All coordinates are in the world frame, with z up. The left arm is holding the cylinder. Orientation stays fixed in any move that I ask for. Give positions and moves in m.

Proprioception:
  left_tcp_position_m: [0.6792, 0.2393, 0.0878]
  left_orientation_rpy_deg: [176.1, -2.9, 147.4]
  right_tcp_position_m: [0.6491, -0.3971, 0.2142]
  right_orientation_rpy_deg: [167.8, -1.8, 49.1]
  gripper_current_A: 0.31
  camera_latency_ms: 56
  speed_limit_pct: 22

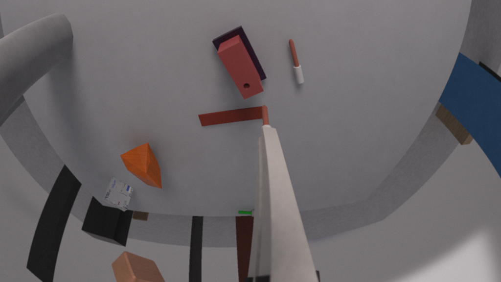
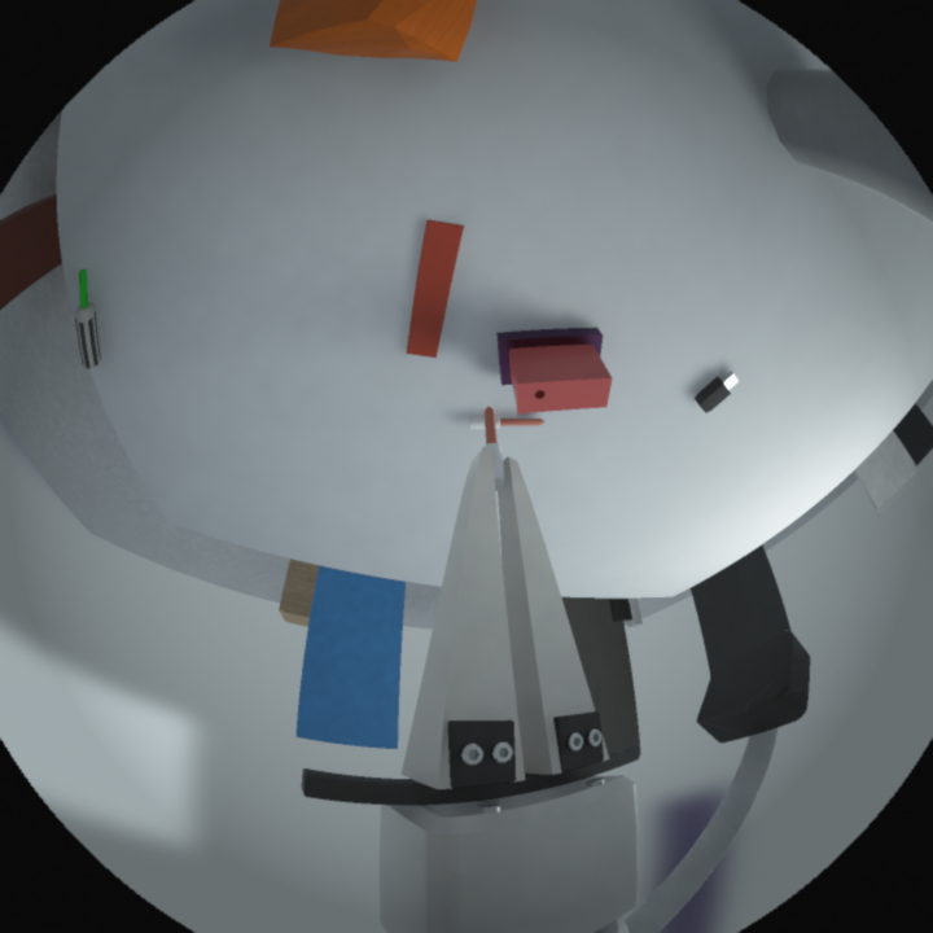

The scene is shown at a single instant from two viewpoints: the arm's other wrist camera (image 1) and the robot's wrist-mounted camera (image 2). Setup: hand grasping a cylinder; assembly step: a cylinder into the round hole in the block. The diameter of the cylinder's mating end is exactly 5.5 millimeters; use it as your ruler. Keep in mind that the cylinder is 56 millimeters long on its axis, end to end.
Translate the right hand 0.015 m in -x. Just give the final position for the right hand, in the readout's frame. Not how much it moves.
[0.6341, -0.3971, 0.2142]
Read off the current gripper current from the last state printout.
0.31 A
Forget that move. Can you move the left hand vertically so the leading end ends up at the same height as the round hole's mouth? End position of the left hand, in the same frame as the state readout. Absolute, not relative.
[0.6792, 0.2393, 0.0875]
